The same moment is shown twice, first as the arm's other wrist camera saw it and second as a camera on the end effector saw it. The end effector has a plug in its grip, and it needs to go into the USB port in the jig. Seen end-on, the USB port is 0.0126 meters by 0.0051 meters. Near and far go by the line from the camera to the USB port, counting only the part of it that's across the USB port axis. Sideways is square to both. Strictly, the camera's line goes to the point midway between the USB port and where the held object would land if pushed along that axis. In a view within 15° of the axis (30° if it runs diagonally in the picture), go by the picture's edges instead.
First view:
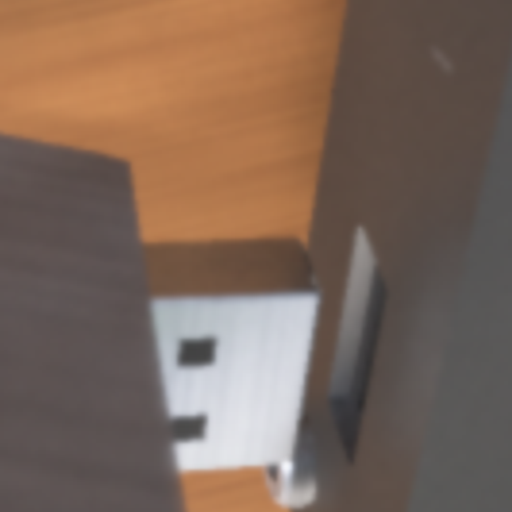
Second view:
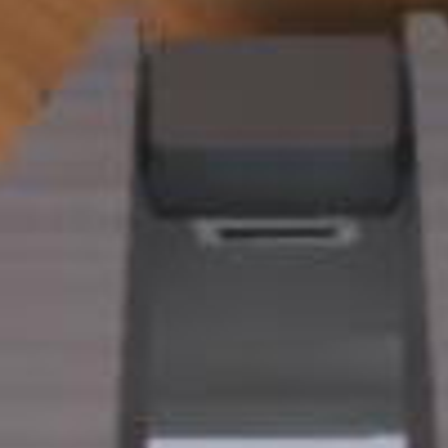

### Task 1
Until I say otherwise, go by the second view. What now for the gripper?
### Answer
It's lined up and straight, so push it straight in.
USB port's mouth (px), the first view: [355, 349]
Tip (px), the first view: [297, 352]
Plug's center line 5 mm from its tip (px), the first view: [197, 358]
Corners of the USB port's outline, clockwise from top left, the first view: [359, 222], [387, 290], [351, 470], [326, 401]
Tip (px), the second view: [275, 199]
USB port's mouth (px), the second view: [277, 211]
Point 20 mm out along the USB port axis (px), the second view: [277, 149]
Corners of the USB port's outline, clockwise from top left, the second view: [195, 179], [359, 177], [360, 242], [195, 244]
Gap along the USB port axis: 2.9 mm
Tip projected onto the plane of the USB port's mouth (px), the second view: [275, 207]
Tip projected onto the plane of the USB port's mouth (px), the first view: [353, 348]
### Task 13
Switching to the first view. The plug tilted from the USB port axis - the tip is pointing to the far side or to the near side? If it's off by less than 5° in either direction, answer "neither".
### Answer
neither
